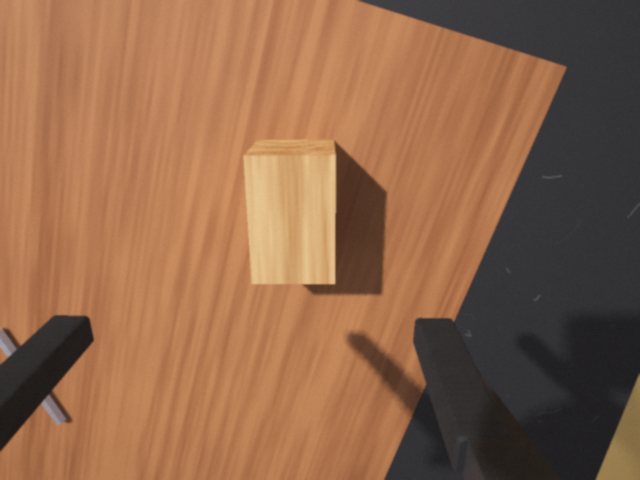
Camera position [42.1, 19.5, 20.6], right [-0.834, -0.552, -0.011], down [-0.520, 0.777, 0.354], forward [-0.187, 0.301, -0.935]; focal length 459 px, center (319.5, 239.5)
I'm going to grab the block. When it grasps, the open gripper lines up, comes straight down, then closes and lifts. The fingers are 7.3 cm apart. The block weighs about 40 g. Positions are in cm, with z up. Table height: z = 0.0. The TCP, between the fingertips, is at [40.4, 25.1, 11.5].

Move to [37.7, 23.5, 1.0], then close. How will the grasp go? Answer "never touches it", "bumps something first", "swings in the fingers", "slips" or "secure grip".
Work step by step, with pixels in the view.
Open fingertips: [276, 204] and [441, 205]
Their height above the table: 1.0 cm
Way in: a finger hits the block at [266, 217].
Answer: bumps something first

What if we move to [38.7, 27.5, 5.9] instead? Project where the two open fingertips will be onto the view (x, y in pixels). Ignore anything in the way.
[184, 315] and [384, 316]

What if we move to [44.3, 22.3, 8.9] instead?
[41, 112] and [337, 113]
